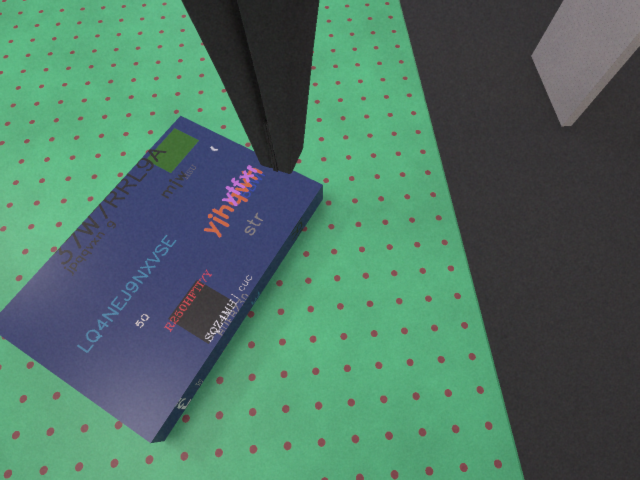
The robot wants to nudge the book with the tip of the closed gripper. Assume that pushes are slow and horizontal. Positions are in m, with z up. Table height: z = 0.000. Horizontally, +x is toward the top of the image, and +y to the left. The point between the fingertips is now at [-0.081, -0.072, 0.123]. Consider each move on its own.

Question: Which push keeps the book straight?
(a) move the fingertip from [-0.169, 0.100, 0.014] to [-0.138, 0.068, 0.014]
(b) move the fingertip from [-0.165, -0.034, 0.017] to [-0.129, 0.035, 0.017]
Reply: (a)
